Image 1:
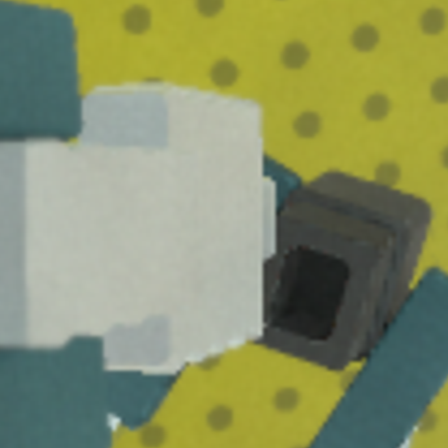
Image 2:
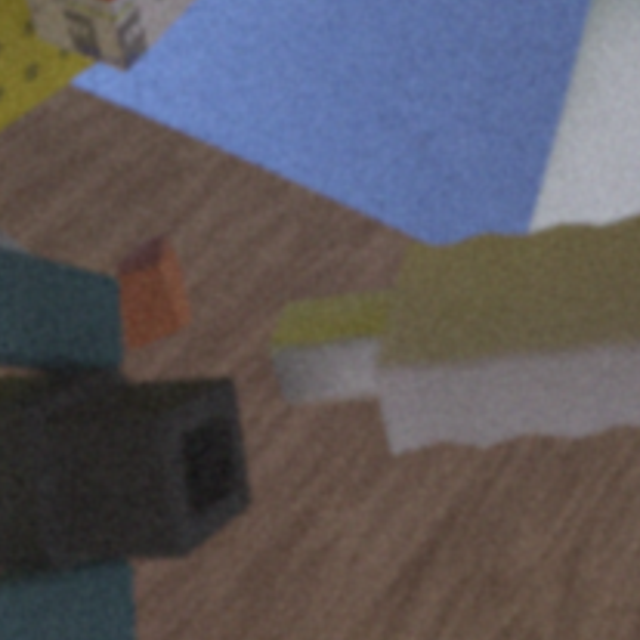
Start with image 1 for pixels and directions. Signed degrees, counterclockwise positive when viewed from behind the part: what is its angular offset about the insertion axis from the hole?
+19

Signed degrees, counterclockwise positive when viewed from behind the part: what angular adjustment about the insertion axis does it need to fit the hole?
-19

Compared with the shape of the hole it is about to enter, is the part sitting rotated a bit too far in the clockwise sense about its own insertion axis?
No

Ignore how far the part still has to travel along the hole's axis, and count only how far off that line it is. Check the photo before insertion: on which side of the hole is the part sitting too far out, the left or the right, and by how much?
The left, 6 mm

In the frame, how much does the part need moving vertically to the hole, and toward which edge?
9 mm, toward the bottom edge

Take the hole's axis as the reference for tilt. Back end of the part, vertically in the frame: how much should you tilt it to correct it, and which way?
6°, down

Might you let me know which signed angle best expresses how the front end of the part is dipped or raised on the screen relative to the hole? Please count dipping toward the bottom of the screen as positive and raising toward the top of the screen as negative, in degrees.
+6°
